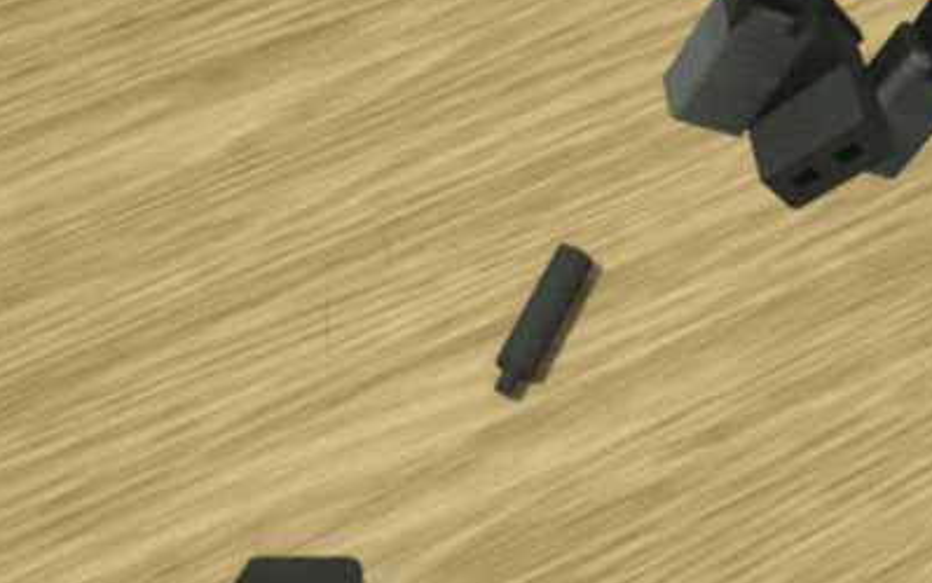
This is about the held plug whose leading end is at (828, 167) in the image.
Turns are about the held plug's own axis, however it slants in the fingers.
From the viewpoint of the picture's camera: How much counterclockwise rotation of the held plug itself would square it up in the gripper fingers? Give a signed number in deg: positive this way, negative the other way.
26

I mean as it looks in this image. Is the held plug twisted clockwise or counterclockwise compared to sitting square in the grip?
Clockwise
